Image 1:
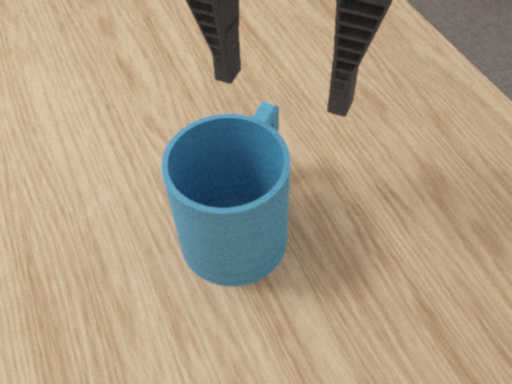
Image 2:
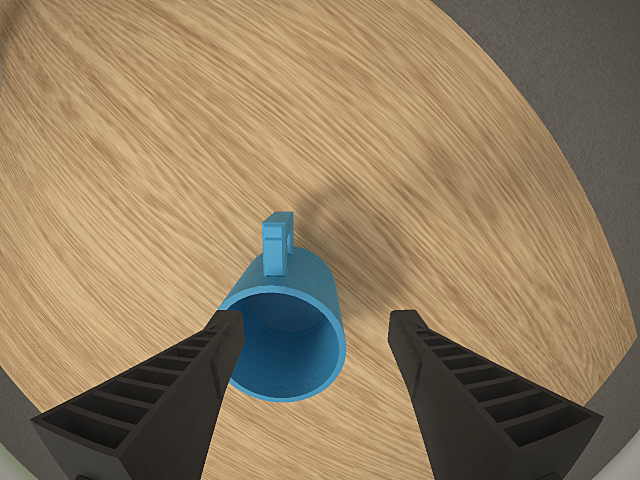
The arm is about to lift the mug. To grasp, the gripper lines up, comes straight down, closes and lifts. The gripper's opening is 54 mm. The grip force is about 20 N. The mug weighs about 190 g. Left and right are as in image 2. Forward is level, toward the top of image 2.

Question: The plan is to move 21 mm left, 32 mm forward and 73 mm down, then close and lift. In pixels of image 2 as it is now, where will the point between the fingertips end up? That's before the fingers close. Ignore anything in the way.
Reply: (279, 215)

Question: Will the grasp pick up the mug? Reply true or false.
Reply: true

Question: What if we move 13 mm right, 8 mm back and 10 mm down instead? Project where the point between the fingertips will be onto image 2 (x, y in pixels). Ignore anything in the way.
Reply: (348, 333)

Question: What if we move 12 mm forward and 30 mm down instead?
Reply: (316, 273)

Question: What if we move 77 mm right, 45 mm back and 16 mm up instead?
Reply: (492, 420)

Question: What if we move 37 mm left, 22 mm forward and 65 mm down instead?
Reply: (249, 235)

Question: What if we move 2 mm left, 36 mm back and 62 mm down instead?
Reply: (313, 331)

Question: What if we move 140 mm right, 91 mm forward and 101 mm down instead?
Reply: (502, 137)

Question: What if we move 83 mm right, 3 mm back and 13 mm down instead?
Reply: (495, 310)

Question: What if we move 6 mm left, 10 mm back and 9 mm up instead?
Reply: (300, 365)
